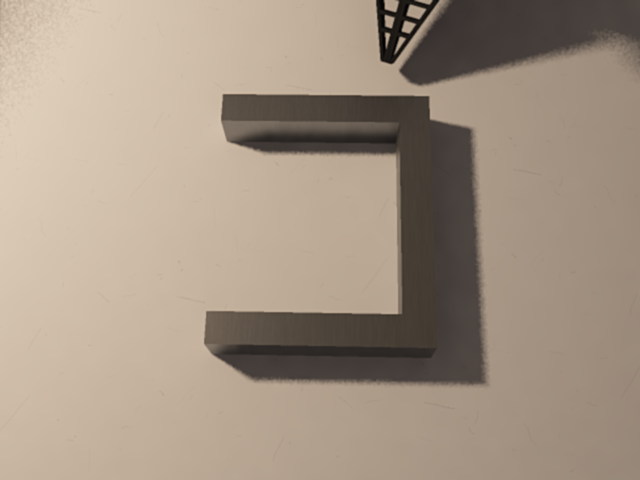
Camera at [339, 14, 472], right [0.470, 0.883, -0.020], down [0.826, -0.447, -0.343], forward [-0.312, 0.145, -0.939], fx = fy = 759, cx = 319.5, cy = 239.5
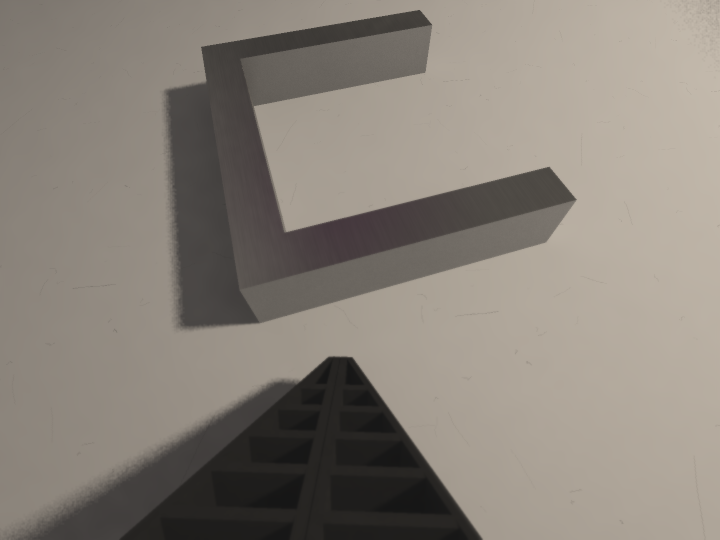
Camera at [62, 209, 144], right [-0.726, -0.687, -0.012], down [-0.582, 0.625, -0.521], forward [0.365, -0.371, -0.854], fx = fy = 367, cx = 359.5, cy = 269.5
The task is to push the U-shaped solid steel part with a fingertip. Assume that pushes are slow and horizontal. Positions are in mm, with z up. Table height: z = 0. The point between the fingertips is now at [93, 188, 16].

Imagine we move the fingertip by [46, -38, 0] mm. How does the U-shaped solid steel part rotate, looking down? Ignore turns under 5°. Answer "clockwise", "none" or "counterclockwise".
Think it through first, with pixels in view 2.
The push goes from [340, 372] to [327, 235].
In view 2, it goes mostly up.
The center of mass is at [322, 142].
The push's line passes through the center of mass.
Pushing up, through the center of mass, slides it with almost no turn.
Answer: none
